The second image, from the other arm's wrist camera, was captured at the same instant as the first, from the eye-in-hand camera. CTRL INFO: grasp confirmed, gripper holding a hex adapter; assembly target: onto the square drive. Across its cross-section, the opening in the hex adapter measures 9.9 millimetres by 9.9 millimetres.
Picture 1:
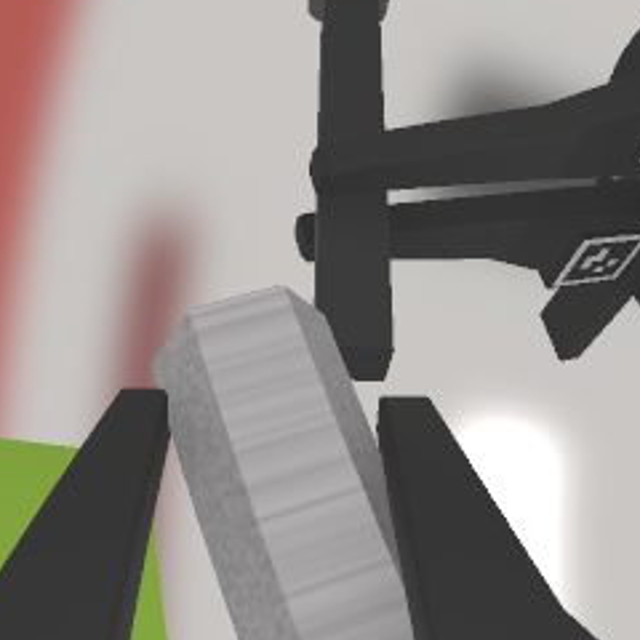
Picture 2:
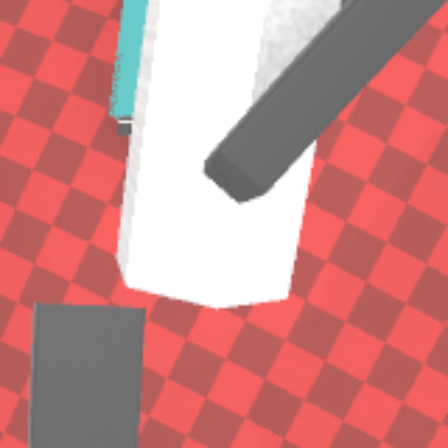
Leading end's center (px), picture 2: x=199, y=279
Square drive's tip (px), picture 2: x=87, y=305
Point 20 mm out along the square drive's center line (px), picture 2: x=101, y=90
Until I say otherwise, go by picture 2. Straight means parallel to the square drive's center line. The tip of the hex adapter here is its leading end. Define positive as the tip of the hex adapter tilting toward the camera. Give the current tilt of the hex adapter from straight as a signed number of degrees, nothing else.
-19.3
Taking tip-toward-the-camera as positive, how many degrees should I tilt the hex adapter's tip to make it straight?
19.3 degrees
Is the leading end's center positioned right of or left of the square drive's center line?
Right
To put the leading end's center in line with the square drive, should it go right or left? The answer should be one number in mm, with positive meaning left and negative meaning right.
+10.9
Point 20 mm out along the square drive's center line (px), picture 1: x=355, y=517
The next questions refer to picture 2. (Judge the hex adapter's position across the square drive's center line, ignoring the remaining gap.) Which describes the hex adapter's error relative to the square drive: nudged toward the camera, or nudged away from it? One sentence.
It's nudged away from the camera.
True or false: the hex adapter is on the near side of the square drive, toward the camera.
False
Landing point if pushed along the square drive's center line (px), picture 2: x=197, y=312
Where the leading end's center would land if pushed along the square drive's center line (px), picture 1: x=239, y=307
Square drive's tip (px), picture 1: x=352, y=364
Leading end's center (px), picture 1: x=238, y=336
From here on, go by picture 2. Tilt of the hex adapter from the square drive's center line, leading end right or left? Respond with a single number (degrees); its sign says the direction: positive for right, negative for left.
-3.5
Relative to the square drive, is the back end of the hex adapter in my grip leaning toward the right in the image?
Yes
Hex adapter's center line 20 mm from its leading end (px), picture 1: x=297, y=504
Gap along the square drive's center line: 3.6 mm
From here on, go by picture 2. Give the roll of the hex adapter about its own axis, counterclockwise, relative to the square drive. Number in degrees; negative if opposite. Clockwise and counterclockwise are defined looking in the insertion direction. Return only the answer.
0.0
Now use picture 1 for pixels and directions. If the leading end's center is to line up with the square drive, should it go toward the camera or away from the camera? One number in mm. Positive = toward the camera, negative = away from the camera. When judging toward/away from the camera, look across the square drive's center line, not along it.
-13.7
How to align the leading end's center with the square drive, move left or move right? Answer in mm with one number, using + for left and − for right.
-13.5
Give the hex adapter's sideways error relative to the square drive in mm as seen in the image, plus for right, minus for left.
-13.5 mm
